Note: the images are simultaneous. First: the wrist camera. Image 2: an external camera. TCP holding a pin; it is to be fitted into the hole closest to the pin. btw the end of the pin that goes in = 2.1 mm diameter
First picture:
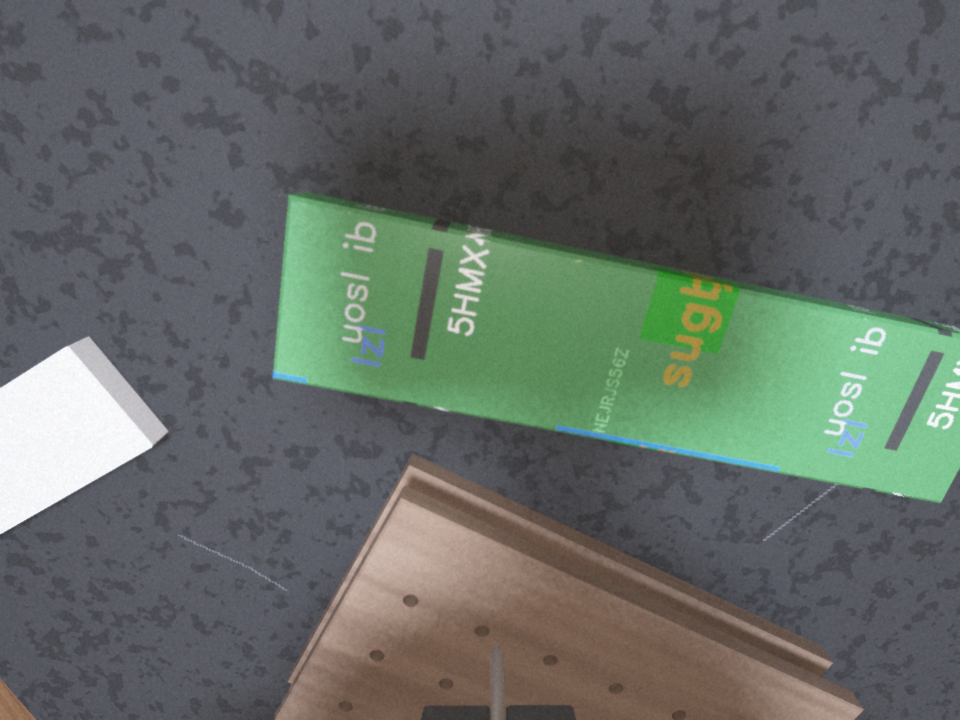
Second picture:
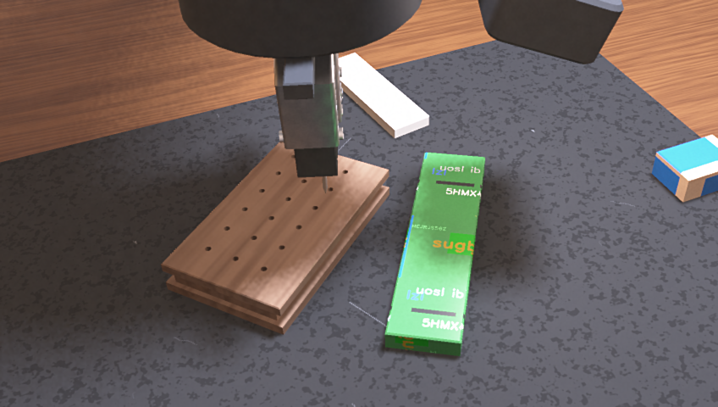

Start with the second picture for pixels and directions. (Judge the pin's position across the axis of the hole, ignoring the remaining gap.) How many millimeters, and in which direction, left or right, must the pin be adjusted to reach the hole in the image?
2.2 mm, right
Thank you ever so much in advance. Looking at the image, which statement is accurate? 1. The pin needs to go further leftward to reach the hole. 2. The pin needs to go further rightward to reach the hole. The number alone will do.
2
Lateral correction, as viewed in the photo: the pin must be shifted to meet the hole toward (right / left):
Right
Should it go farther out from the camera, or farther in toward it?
Farther out from the camera, 2.3 mm.
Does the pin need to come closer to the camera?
No.
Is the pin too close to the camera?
Yes.
